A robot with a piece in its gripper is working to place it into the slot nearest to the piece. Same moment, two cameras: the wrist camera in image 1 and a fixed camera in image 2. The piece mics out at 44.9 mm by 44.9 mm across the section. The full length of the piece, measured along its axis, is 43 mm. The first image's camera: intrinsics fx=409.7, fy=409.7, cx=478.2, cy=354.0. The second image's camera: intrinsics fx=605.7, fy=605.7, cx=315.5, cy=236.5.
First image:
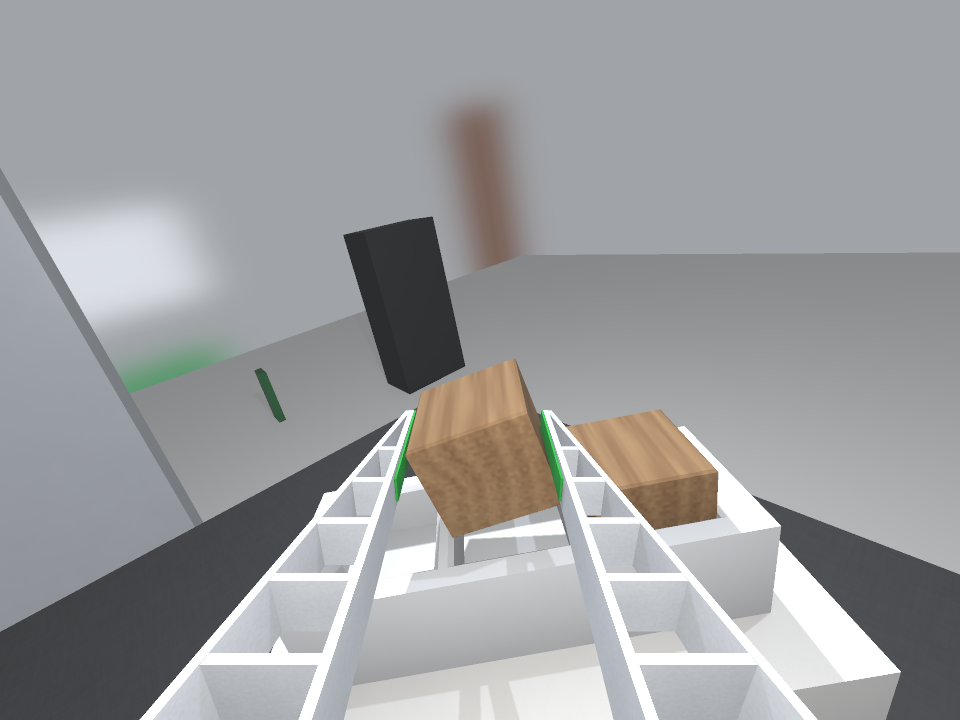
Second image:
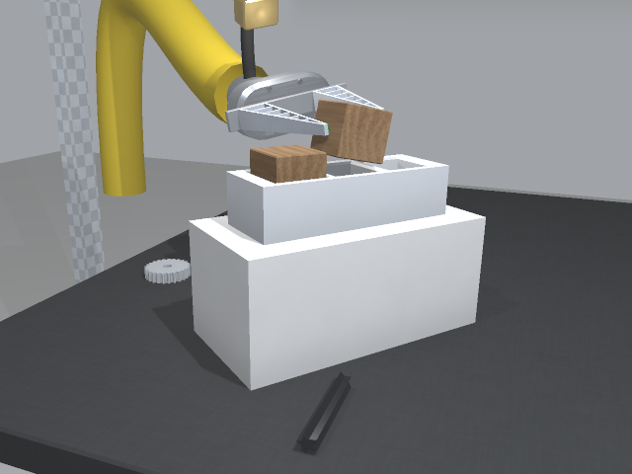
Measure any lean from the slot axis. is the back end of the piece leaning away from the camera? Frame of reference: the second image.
yes
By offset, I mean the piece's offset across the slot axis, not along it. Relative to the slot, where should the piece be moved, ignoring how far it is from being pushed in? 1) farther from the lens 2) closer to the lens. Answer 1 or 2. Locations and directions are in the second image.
1
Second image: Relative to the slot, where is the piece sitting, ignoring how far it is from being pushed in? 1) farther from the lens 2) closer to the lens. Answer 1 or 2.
2
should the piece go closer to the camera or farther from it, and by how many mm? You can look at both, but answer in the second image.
farther from the camera, 3.3 mm
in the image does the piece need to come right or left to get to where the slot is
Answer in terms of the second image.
left
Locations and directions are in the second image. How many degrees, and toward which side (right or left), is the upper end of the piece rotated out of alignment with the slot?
9° to the right
